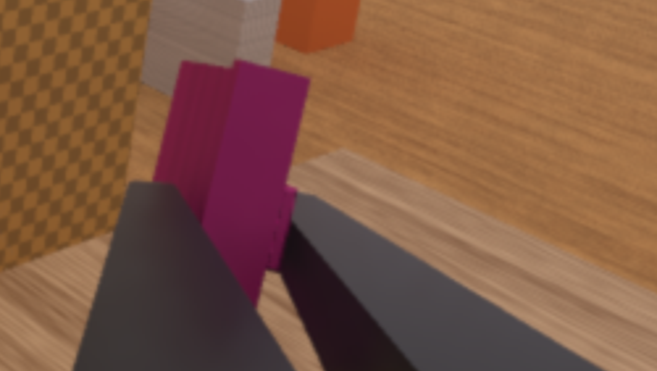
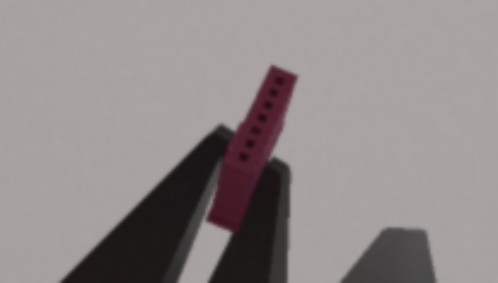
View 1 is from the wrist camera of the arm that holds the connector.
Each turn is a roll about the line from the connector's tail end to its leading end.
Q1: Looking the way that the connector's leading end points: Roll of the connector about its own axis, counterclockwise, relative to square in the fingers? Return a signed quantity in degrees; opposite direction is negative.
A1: -11

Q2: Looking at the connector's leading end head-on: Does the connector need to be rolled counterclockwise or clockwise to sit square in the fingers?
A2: Clockwise

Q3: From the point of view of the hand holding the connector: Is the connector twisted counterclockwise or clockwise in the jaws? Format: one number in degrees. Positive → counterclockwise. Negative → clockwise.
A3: -11
